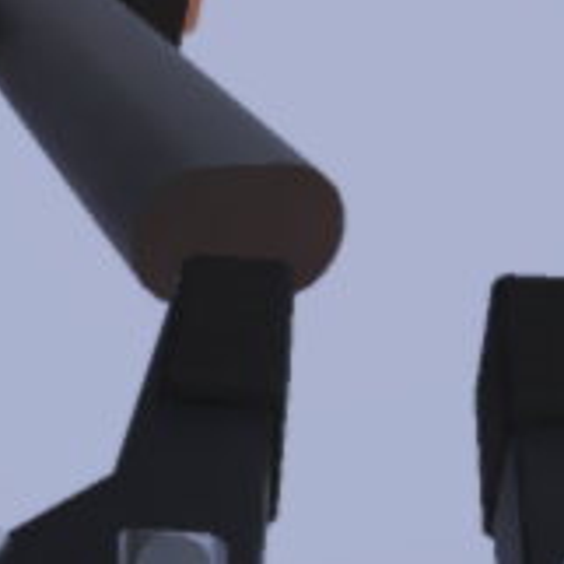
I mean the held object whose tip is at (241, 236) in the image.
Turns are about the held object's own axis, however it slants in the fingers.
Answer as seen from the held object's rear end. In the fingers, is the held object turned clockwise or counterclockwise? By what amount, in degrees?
Clockwise, 5 degrees
